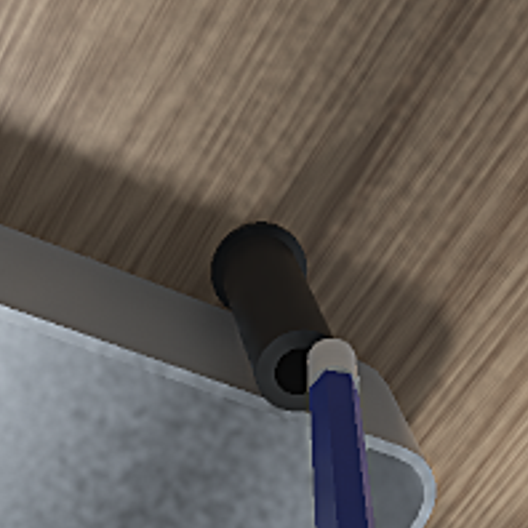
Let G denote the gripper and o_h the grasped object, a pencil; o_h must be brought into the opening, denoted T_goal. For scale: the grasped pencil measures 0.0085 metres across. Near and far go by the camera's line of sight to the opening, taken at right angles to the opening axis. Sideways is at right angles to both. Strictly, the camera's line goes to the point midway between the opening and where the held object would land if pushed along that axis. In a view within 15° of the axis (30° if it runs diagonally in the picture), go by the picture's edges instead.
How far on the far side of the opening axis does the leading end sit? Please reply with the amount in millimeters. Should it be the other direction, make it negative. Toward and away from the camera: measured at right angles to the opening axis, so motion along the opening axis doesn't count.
-1
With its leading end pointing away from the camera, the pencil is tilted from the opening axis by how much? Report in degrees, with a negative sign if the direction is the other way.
7
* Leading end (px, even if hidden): (331, 358)
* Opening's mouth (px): (299, 371)
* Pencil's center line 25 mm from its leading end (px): (336, 422)
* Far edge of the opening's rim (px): (309, 392)
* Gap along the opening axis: 2 mm
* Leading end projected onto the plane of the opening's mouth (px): (329, 354)
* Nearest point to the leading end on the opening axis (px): (301, 376)
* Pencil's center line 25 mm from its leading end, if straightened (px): (363, 428)
